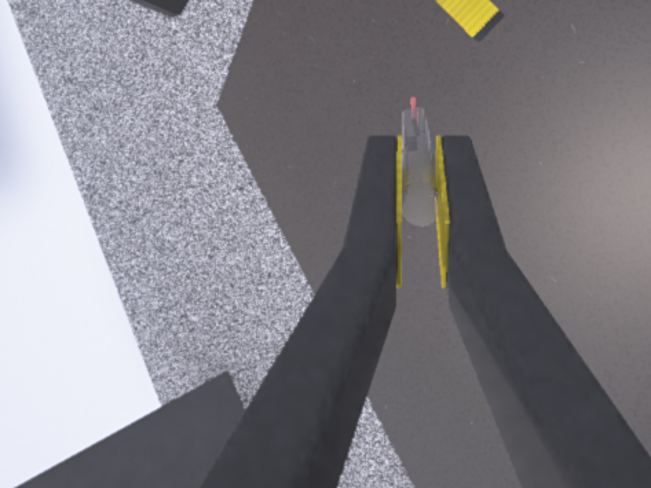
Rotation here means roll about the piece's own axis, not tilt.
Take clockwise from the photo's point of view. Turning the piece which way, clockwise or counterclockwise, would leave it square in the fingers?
clockwise
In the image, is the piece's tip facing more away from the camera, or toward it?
away
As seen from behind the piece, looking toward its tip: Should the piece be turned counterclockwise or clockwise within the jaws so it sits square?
clockwise
